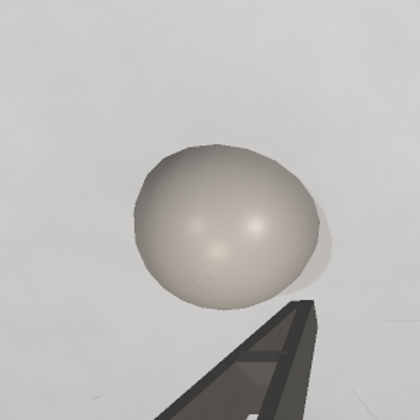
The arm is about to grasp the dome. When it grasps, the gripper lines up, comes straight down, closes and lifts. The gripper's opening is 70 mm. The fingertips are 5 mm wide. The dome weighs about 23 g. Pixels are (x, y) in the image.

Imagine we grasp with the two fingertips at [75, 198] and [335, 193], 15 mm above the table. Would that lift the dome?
No.
